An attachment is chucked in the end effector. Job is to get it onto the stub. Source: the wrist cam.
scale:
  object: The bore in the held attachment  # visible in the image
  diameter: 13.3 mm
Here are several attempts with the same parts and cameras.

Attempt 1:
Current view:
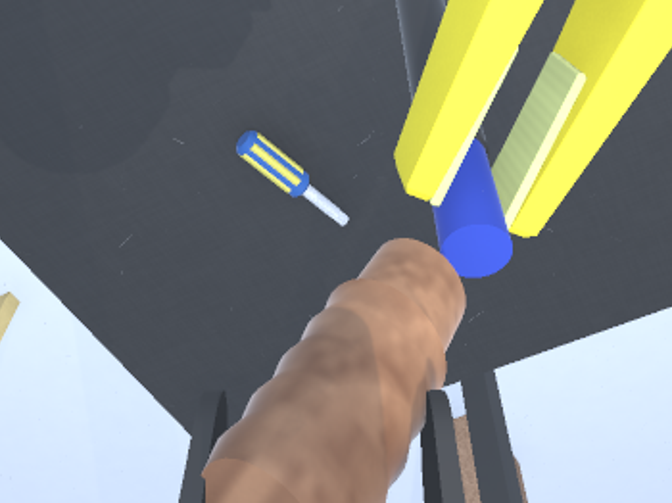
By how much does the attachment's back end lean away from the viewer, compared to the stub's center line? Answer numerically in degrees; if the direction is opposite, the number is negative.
-17
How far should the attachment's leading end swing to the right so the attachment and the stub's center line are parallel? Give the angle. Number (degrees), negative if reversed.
-27
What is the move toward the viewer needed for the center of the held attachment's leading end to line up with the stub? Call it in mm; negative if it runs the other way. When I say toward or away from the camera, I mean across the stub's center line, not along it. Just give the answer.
0.4
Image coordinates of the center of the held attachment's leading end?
x=418, y=284

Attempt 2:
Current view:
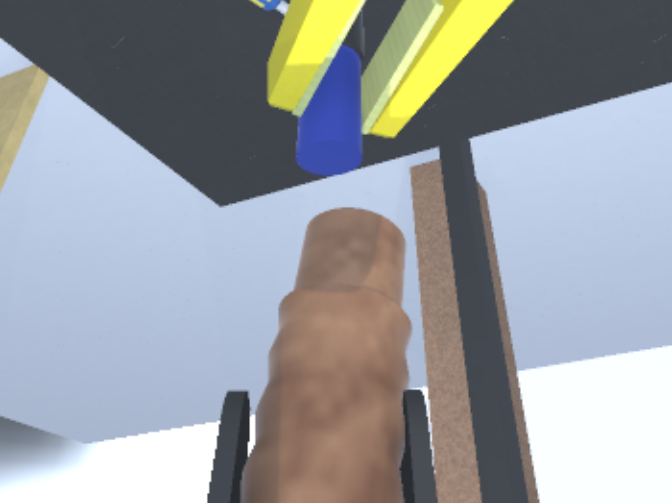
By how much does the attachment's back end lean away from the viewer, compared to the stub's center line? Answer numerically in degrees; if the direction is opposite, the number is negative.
-9
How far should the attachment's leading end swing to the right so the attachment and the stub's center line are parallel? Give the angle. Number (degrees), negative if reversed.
-8
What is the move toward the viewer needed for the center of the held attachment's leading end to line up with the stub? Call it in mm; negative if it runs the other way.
-3.9
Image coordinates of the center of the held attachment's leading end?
x=355, y=238

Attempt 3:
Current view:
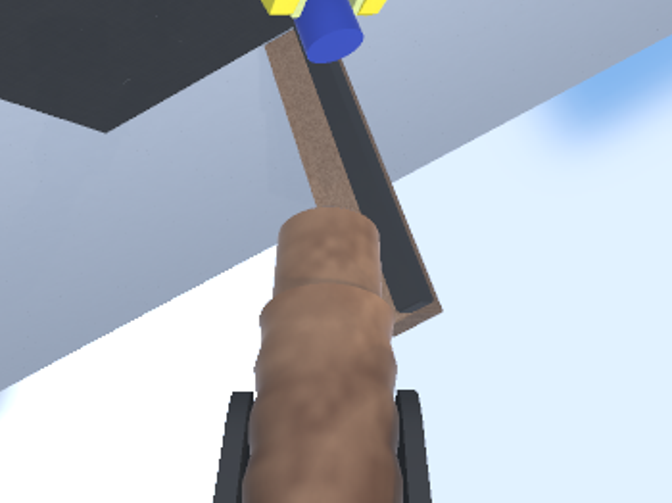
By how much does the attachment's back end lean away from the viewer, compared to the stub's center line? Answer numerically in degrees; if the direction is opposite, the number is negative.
-23
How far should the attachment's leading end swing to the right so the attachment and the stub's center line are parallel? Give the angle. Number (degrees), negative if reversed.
-16
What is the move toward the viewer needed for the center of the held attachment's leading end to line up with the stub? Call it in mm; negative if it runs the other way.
-5.7
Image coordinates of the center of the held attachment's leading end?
x=328, y=237

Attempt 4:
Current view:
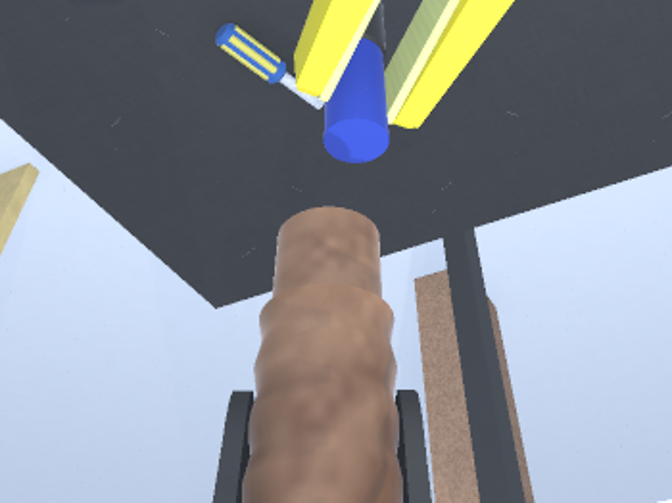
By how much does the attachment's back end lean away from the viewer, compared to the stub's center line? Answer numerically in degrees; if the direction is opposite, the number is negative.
0
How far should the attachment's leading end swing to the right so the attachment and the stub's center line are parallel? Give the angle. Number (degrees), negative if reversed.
0
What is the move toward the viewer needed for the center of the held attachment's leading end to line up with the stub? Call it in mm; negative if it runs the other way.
0.3
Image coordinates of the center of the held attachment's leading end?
x=328, y=237

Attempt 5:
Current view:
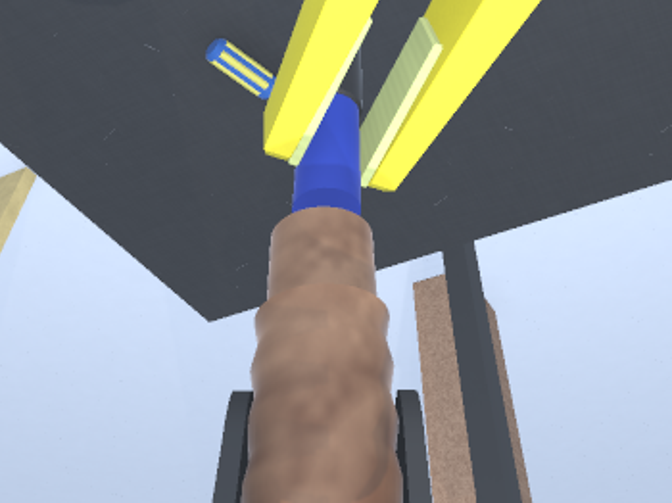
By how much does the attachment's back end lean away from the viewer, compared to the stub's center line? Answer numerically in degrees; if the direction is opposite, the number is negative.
0
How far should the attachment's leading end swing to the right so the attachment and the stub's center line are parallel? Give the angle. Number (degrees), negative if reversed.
2
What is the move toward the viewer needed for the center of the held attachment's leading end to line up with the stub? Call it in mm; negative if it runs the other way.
-4.8
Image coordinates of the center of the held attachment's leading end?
x=321, y=237

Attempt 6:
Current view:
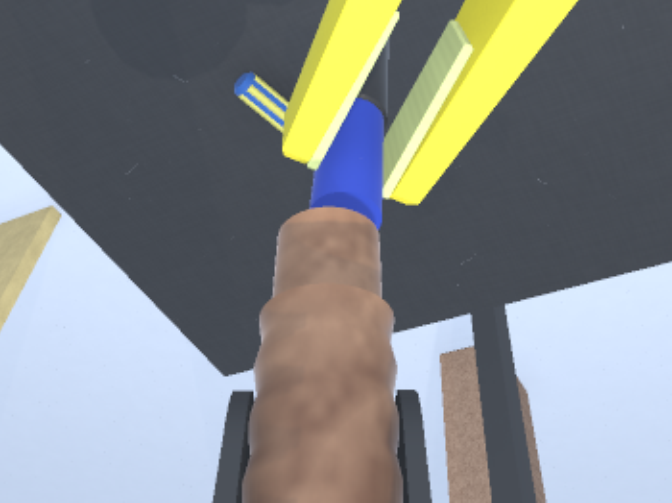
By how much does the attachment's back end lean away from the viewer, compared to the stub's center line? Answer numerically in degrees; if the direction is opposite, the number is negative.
4
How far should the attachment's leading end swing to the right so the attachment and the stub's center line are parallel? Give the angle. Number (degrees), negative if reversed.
4
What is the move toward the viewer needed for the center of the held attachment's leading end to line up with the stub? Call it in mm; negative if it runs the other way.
0.9
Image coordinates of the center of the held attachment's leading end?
x=328, y=237

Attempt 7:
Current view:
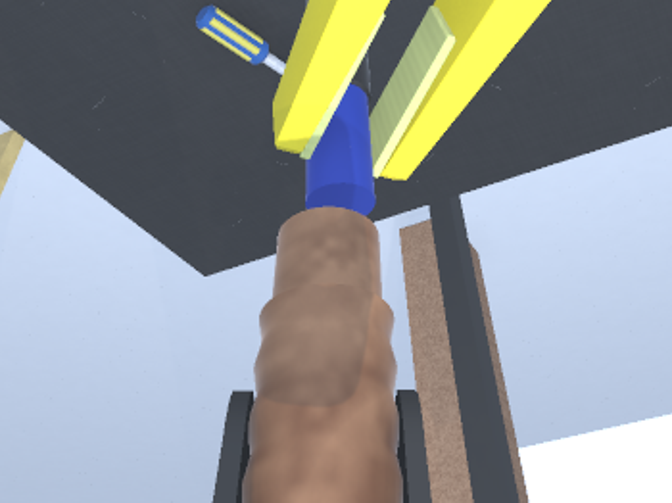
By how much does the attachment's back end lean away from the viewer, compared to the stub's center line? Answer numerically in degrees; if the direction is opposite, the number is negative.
-4
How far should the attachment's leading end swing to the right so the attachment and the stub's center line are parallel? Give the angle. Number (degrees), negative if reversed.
-2
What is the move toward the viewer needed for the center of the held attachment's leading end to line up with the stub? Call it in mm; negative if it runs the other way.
-3.5
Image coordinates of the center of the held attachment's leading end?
x=328, y=237

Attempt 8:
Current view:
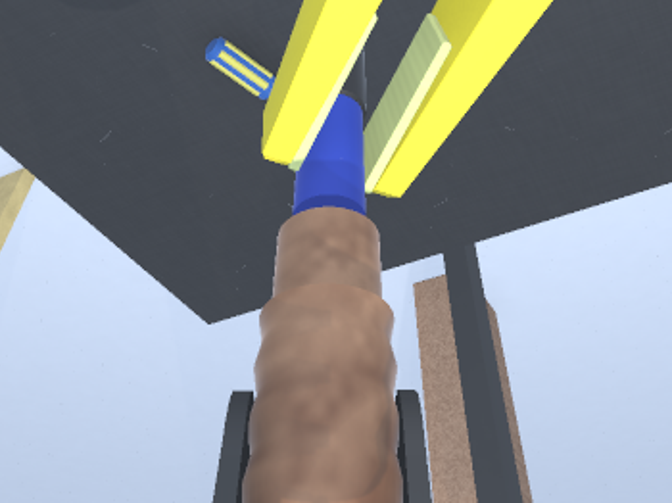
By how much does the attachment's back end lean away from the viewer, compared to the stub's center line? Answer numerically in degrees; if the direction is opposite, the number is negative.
0
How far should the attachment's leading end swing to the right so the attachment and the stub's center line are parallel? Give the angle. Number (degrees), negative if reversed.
0
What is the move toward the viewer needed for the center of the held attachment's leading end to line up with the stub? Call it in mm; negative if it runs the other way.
0.0
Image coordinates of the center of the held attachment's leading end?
x=328, y=237
